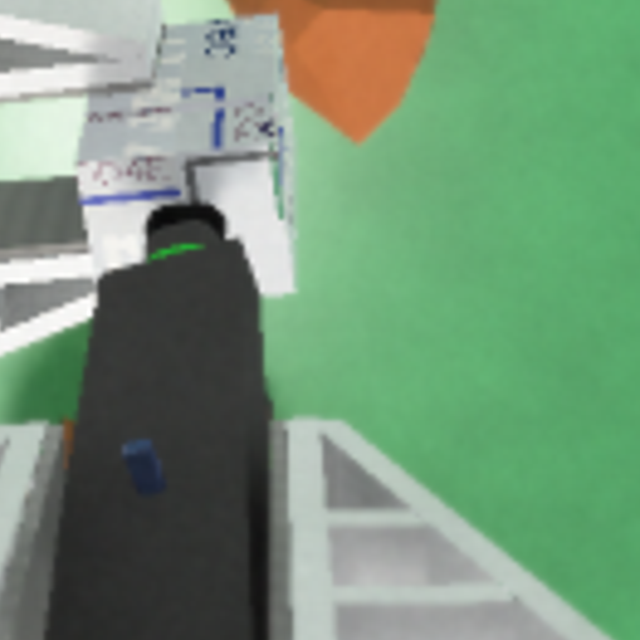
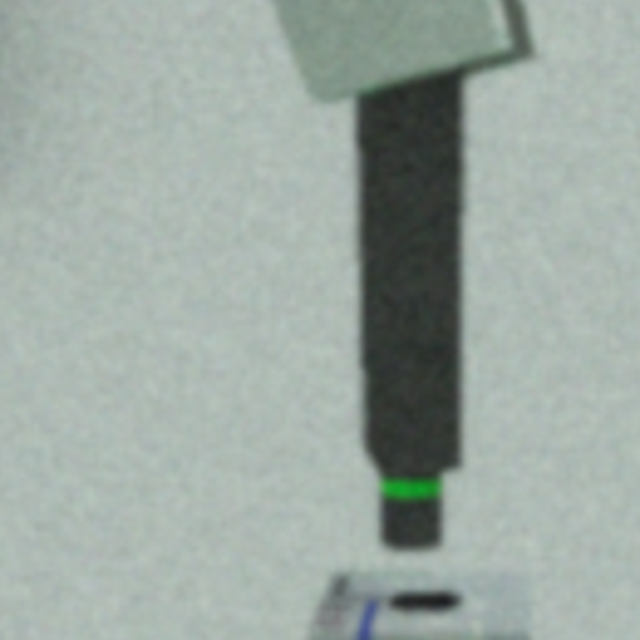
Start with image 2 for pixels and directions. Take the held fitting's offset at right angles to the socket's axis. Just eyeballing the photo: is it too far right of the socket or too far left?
It's too far left.

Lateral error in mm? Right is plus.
-1 mm
